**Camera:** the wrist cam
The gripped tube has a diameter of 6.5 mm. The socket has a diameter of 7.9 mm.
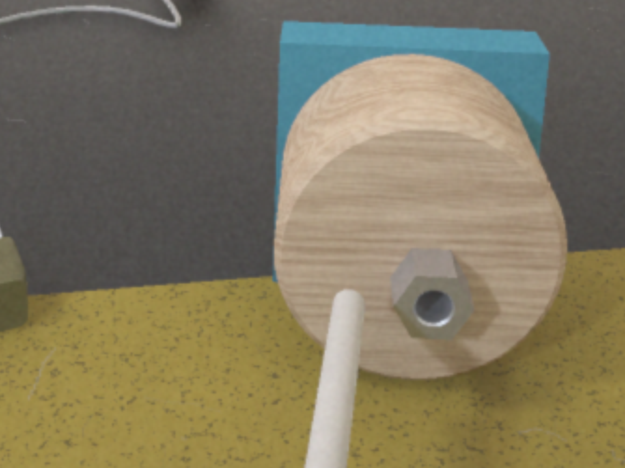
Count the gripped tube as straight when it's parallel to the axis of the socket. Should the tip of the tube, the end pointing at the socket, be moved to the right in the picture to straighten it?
No
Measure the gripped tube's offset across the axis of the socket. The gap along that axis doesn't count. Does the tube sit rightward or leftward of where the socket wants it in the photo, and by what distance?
Leftward, 17.4 mm
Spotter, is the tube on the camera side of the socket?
Yes
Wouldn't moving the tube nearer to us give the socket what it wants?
No
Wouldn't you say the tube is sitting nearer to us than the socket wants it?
Yes
